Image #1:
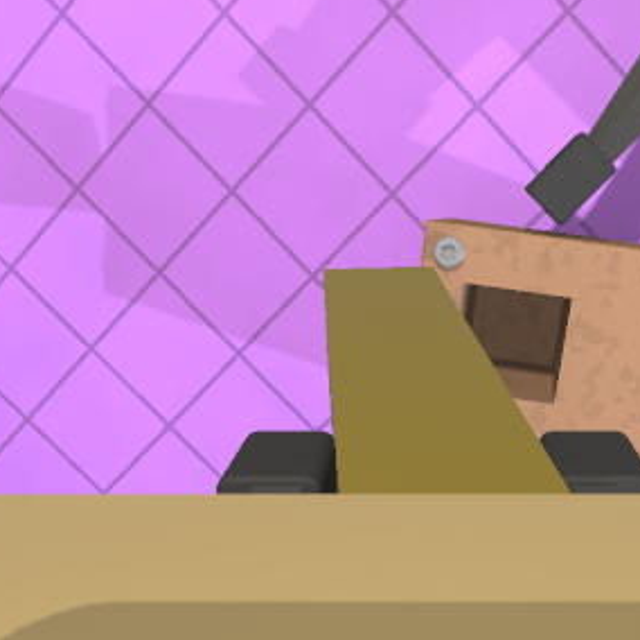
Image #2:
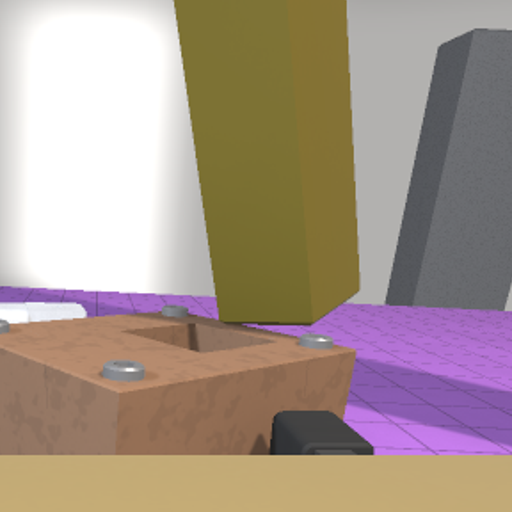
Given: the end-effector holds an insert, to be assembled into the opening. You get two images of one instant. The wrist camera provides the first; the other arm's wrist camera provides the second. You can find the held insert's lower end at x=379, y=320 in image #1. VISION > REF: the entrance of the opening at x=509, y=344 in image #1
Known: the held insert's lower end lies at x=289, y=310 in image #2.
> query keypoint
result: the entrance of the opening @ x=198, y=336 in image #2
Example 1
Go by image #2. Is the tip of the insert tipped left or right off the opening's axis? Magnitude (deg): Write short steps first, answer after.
Tip at x=289, y=310
50 mm back along its center line: x=264, y=51
If it were straight, that would be at x=331, y=47
The difference has a component of 66.4 px left
At about 5.5 px/mm, that's 66.4 / 5.5 = 12.1 mm
Its tail end leans asin(12.1 / 50) = 14° that way, so its tip points right
Final answer: 14° right
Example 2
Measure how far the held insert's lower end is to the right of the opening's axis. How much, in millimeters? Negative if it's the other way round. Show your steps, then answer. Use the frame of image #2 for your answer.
Tip at x=289, y=310, opening at x=198, y=336
Gap along the axis ≈ 3.8 mm
Pushed straight in, it lands at x=286, y=327
Its miss has a component of 86.3 px right
Scale that way ≈ 4.91 px/mm
Offset = 86.3 / 4.91 = 17.6 mm
Final answer: 17.6
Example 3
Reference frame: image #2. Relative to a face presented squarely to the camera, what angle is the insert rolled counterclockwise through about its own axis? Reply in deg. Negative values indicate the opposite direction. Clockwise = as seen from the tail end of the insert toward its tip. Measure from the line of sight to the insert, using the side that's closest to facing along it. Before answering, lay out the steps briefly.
Across its tip, its midline runs from x=250, y=310 to x=333, y=310
Square to the camera, that would run from x=243, y=317 to x=337, y=303
So it's rolled about 30° clockwise
Final answer: -30
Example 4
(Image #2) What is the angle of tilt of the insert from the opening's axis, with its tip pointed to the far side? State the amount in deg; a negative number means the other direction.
8
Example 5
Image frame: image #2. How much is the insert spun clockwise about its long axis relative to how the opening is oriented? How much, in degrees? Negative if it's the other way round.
-8
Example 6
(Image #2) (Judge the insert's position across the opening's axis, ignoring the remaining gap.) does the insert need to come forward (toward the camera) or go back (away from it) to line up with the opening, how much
forward, 20.4 mm
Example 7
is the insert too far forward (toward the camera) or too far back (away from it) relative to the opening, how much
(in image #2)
too far back, 20.4 mm
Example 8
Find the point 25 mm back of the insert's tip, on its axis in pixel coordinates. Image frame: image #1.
x=389, y=356
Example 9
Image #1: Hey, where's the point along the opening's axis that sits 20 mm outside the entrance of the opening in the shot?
x=505, y=359
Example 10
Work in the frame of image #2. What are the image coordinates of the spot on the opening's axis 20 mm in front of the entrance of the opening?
x=210, y=230
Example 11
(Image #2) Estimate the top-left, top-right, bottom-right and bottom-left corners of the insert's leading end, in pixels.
x=226, y=324, x=271, y=297, x=353, y=295, x=310, y=325
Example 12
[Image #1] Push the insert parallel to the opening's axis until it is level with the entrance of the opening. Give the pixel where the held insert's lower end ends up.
x=382, y=318
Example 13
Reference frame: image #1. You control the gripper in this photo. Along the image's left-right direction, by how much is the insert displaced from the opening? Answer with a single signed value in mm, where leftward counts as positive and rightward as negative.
+26.4 mm
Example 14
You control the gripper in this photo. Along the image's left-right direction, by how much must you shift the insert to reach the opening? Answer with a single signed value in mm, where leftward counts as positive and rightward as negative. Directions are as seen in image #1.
-26.4 mm
